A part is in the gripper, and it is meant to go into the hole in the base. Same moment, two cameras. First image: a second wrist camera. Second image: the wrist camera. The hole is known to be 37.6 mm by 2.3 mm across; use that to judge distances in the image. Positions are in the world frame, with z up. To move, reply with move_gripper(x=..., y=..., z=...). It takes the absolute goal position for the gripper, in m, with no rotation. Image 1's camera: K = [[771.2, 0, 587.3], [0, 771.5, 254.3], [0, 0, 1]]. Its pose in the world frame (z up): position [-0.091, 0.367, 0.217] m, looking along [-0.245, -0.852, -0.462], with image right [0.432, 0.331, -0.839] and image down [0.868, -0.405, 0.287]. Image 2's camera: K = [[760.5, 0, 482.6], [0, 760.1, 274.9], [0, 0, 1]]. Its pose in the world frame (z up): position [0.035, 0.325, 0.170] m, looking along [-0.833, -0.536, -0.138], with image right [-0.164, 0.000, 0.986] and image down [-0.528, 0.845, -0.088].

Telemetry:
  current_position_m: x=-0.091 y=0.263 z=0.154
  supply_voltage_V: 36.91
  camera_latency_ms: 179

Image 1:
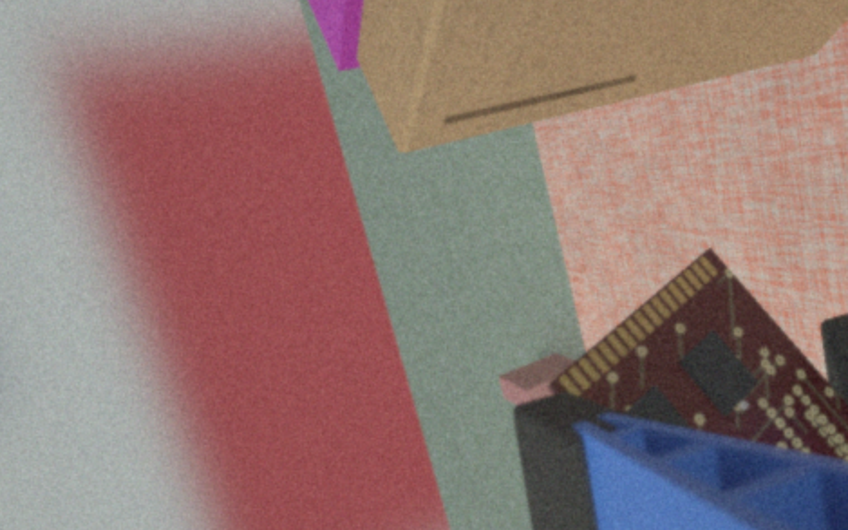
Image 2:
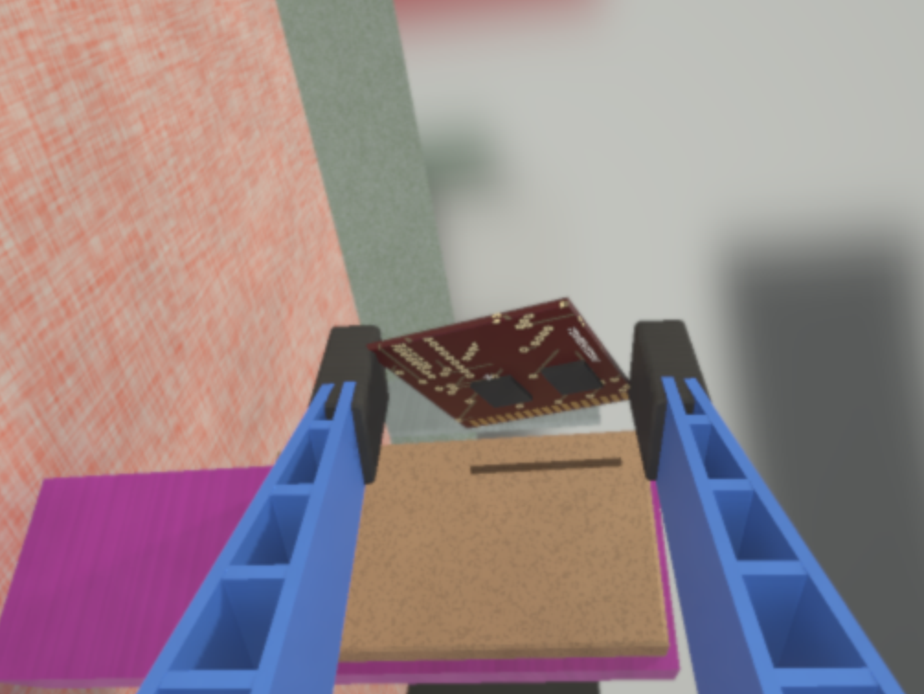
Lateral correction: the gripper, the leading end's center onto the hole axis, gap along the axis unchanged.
move_gripper(x=-0.091, y=0.261, z=0.149)
